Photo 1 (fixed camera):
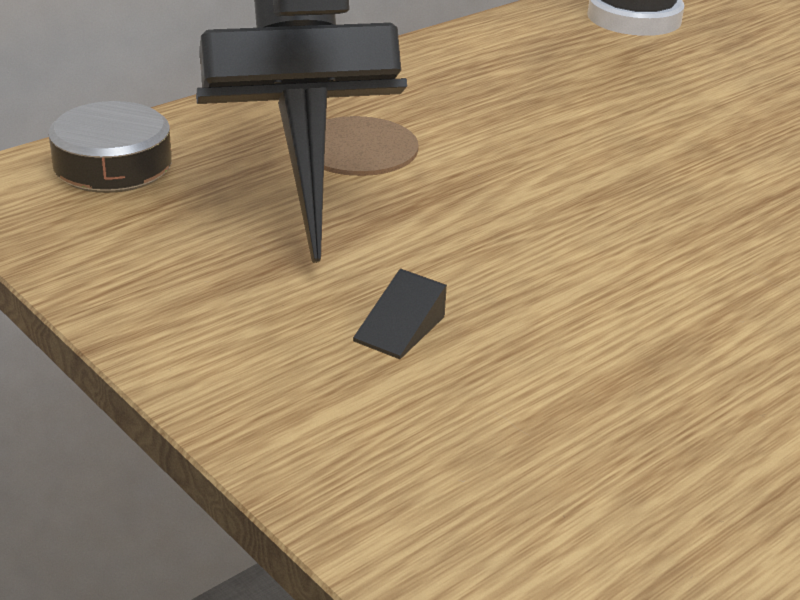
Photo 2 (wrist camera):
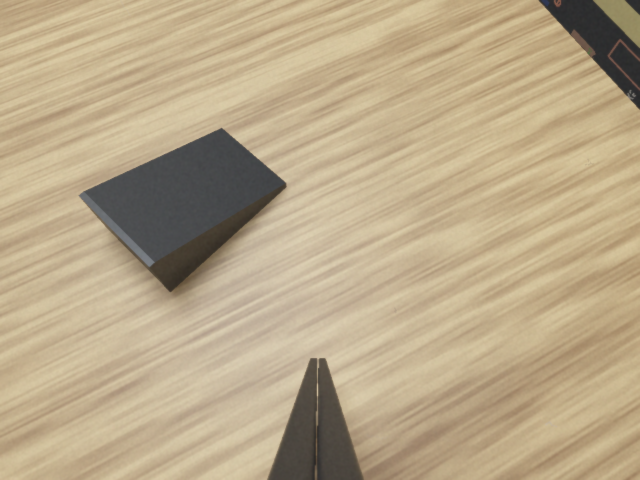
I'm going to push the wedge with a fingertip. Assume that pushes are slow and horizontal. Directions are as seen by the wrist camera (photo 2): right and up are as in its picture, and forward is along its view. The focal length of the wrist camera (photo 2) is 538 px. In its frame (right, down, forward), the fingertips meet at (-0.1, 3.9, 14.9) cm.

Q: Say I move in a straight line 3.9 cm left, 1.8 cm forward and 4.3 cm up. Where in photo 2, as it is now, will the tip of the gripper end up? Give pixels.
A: (191, 227)

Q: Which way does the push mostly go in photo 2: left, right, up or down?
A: up

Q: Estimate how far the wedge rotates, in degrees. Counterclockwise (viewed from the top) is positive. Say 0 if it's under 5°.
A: 0

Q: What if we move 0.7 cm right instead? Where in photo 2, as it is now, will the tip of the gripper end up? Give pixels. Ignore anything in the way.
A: (344, 380)

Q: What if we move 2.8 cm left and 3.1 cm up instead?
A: (217, 268)

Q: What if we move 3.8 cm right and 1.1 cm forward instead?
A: (446, 370)
